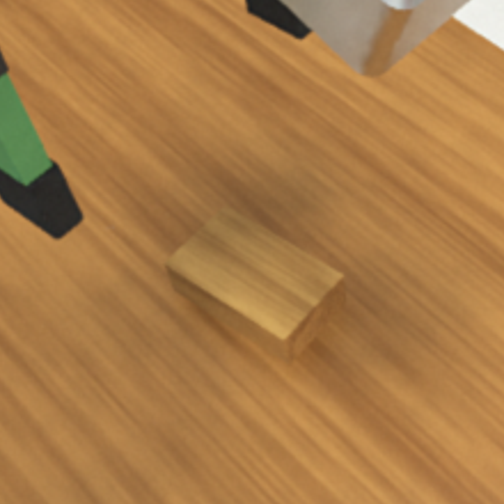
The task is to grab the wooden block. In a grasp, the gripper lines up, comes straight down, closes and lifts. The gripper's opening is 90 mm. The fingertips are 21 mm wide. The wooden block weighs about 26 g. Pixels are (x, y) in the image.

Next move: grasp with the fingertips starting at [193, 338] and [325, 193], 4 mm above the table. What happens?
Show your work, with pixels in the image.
Way in: clear.
The fingers overlap it by 15 mm from their tips.
Width at the pads: 36 mm
Once gripped, the pads press on it head-on.
Weight: about 26 g
Center of mass: [256, 283], 7 mm horizontally from the middle of where it's gripped
The pads can hold that.
Answer: It's held firmly, and lifts cleanly.
